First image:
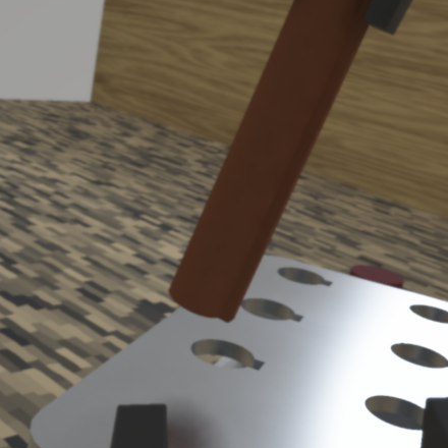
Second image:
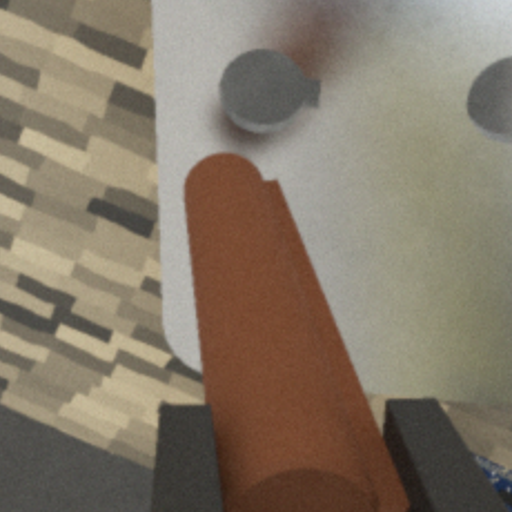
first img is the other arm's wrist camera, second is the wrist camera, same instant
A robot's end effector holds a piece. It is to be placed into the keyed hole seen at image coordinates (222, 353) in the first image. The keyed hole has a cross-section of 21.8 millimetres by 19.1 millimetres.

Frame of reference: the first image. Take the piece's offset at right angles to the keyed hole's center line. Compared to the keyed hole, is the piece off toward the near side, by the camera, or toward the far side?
Toward the near side, 12.7 mm.
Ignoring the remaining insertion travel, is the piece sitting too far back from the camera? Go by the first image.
No.
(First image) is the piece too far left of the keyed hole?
yes
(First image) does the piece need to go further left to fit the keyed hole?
no
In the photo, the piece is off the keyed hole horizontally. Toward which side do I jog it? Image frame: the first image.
The right side
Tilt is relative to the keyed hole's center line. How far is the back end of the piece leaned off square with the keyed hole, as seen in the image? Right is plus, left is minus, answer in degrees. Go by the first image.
13°
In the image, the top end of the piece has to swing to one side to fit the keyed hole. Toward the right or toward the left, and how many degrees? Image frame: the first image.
Toward the left, 13°
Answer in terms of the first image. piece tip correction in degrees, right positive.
13
